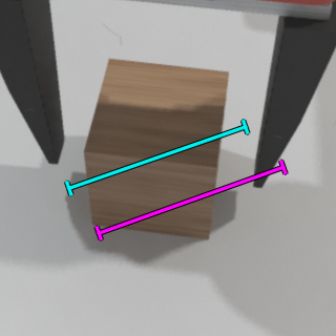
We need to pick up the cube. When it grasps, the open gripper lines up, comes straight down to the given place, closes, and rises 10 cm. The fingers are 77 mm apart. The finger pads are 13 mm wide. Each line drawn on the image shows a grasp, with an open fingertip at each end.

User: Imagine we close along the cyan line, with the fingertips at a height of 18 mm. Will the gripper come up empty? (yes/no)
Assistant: no
